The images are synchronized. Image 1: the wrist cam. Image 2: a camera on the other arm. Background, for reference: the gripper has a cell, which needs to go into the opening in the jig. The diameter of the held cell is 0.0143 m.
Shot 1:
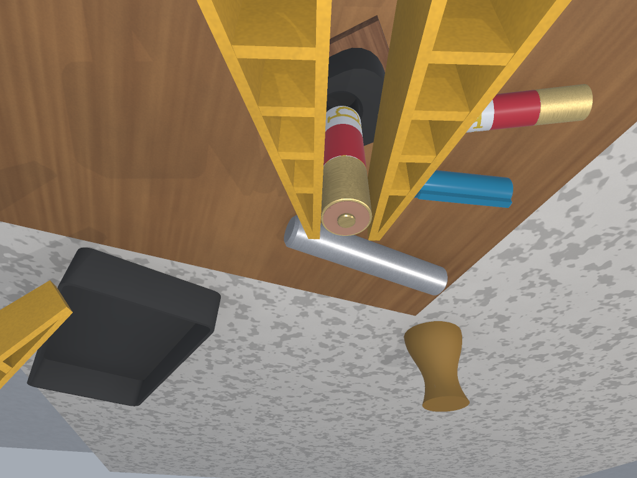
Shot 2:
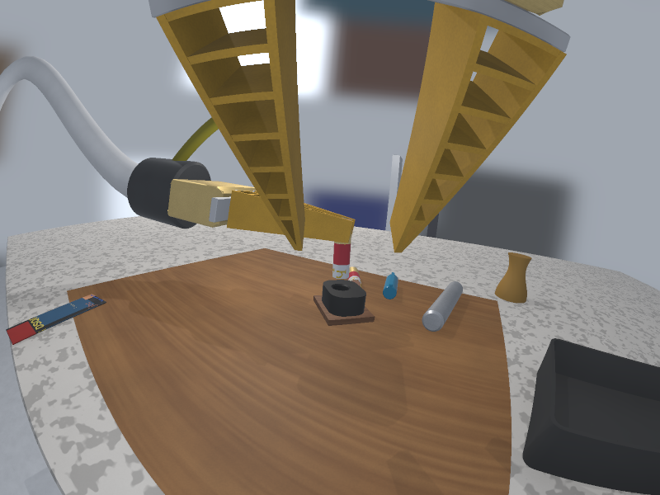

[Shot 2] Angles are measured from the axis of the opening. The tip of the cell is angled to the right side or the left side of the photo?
It is angled to the right side.

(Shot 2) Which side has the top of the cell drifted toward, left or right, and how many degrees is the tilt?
Left, 2°

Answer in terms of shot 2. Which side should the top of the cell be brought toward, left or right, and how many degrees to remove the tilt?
Right, 2°

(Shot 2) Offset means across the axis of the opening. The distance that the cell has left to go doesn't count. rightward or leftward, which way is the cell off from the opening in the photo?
leftward

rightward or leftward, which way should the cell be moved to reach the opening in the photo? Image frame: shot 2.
rightward

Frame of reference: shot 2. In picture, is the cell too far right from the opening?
No
